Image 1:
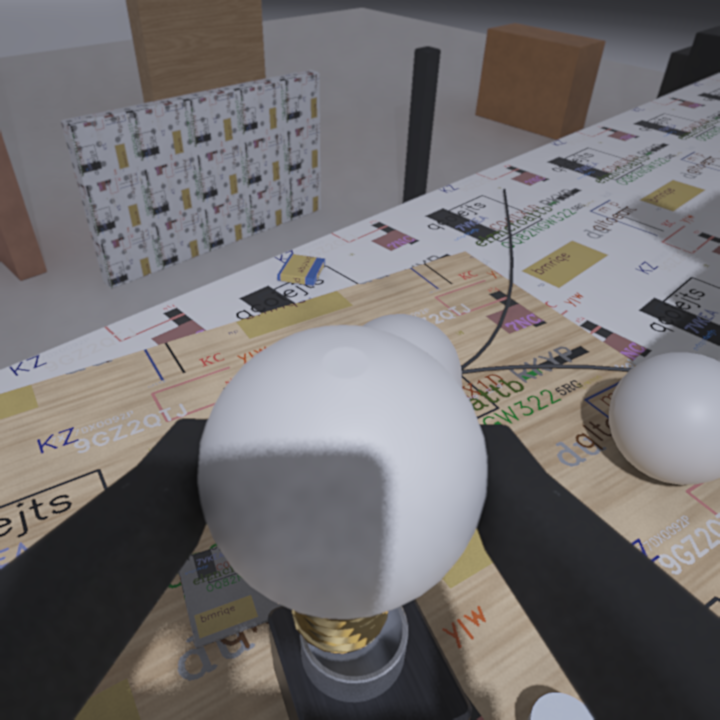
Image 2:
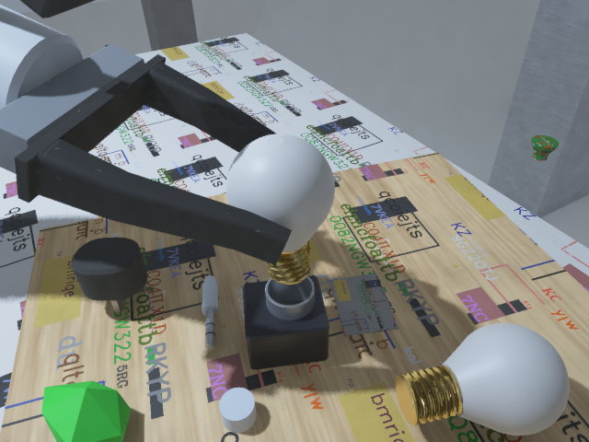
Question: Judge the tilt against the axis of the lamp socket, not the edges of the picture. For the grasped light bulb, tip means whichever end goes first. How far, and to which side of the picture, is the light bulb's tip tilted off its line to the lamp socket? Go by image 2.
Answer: 3° to the right
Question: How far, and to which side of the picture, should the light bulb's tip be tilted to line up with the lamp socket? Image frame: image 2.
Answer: 3° to the left
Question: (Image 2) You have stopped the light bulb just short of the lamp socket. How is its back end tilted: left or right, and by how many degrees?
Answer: Left, 3°
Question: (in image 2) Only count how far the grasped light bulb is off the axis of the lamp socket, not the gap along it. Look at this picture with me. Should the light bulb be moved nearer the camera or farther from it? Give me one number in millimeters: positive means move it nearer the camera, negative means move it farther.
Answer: +3.9 mm
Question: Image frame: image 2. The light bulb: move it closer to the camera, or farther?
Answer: Closer
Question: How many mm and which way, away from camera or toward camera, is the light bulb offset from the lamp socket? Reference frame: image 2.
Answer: 3.9 mm away from the camera.
